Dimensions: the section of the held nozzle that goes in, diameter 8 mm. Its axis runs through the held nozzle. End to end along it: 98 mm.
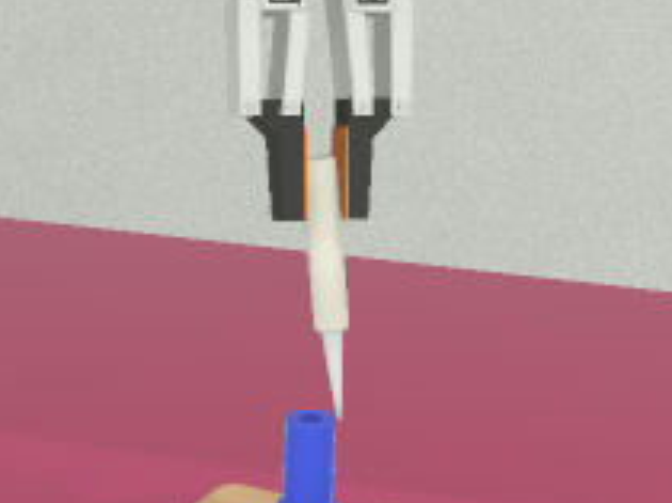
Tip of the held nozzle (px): (339, 418)
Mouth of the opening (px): (310, 418)
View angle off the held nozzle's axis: 76°
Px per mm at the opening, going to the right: 2.7
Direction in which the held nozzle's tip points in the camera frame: [0.09, 0.97, 0.23]
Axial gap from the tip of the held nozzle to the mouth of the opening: 0.4 mm
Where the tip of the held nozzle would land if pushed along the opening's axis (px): (339, 419)

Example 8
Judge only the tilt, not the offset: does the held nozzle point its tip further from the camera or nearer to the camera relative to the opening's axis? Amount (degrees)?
Nearer, 7°

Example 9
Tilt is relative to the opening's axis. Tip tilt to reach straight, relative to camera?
7° away from the camera.

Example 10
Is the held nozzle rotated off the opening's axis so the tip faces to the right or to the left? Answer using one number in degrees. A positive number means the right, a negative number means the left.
7

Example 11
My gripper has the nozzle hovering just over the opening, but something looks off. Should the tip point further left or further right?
Further left.

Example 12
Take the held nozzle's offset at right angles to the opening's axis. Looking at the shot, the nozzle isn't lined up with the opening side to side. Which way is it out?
Right

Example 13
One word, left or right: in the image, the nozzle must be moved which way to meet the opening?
left

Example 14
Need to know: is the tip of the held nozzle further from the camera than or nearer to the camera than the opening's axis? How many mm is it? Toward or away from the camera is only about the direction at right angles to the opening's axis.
Hard to tell from this view: somewhere between 8.0 mm nearer and 6.0 mm further. I'd look again from closer, or from another side.
